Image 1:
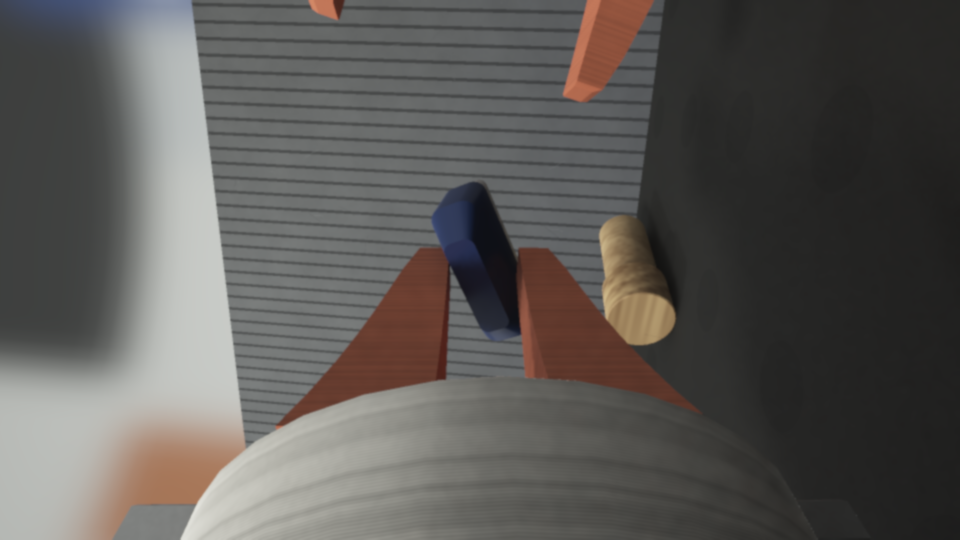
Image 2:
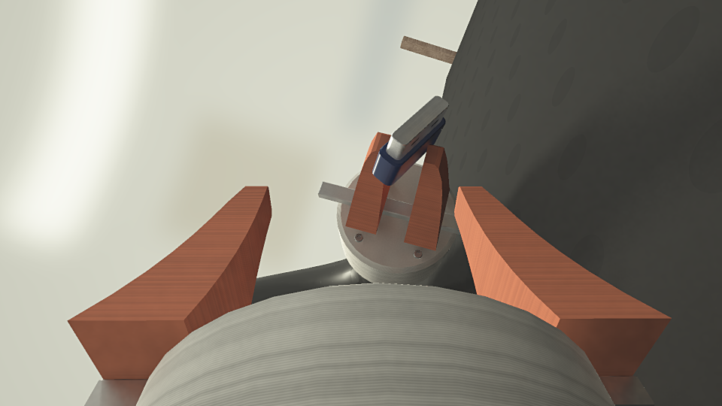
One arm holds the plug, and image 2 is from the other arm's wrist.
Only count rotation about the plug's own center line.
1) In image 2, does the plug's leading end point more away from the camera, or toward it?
toward
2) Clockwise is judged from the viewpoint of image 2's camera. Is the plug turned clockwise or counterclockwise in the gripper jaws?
clockwise
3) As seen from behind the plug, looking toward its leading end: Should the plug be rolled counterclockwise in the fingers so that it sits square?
no
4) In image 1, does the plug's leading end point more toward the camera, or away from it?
away
